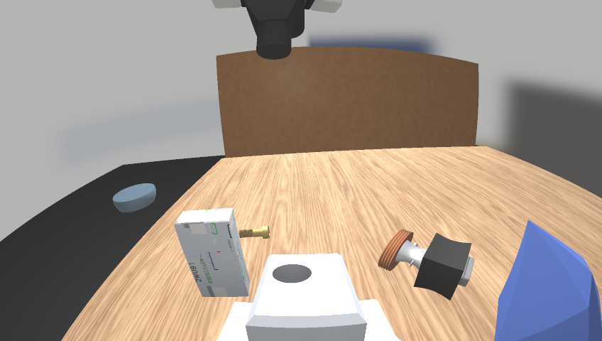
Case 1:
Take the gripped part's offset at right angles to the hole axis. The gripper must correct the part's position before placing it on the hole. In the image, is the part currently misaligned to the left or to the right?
To the left
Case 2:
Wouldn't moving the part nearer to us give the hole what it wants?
Yes
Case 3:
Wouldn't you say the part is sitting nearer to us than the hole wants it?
No
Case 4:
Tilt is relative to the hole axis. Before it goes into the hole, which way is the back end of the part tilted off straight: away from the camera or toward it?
The back end is tilted 4° away from the camera.
